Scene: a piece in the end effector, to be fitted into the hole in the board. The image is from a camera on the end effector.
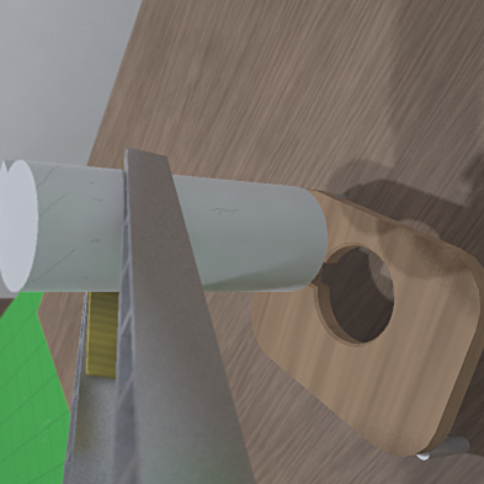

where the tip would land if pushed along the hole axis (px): (371, 242)

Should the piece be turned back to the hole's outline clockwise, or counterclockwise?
counterclockwise

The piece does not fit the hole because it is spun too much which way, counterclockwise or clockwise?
clockwise

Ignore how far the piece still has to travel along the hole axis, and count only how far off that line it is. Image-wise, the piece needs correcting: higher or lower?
Lower

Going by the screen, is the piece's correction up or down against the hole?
The correction is down on the screen.
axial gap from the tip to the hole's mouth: 34.3 mm
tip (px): (288, 238)
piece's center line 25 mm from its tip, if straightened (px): (218, 235)
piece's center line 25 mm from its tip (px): (218, 235)

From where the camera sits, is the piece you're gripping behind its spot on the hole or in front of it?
In front
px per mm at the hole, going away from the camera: 2.4
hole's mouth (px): (351, 294)
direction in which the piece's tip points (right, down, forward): [0.89, 0.04, 0.45]
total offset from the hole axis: 18.7 mm
